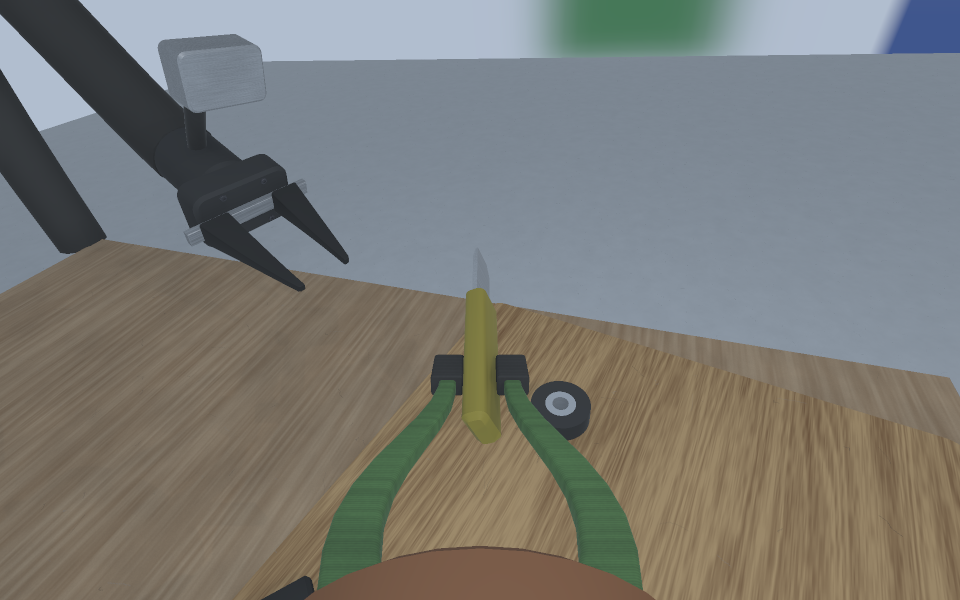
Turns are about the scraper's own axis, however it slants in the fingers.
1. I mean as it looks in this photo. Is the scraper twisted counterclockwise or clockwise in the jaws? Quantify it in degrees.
22° counterclockwise
